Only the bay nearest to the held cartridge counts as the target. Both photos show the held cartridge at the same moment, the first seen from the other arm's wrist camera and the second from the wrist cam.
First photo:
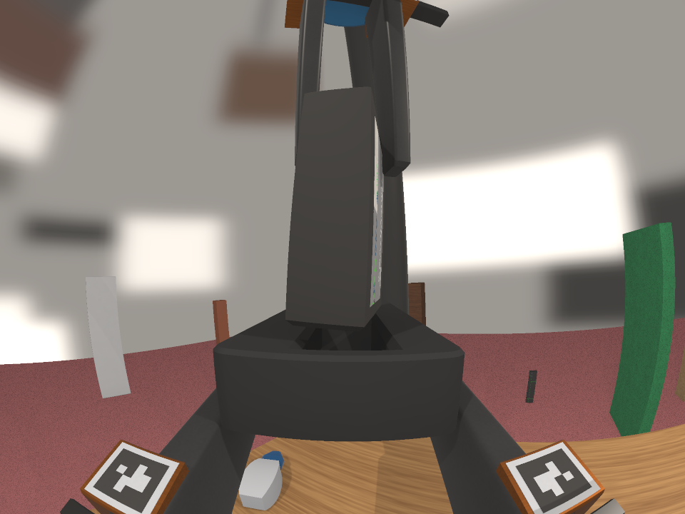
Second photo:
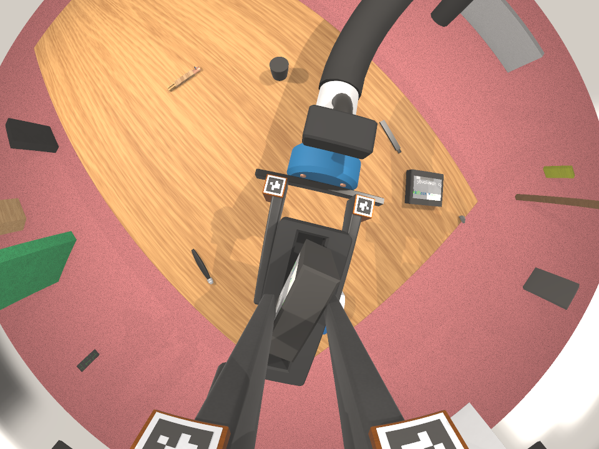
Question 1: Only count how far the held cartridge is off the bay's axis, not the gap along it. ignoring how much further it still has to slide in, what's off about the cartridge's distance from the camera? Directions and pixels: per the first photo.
it's too far
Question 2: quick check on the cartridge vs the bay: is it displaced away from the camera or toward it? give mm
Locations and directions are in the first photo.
away from the camera, 2.8 mm
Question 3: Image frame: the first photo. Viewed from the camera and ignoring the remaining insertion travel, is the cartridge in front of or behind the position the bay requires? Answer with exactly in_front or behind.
behind
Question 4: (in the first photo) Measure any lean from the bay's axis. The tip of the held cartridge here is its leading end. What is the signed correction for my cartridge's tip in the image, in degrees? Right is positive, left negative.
2°
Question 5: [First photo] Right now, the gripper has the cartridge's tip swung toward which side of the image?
Left
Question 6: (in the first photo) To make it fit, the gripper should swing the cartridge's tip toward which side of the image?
Right
